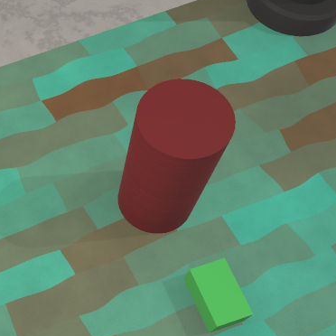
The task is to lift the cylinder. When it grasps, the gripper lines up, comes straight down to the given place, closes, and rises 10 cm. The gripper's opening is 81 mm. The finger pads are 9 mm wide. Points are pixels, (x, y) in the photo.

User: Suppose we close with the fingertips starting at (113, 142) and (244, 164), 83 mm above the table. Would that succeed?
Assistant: Yes
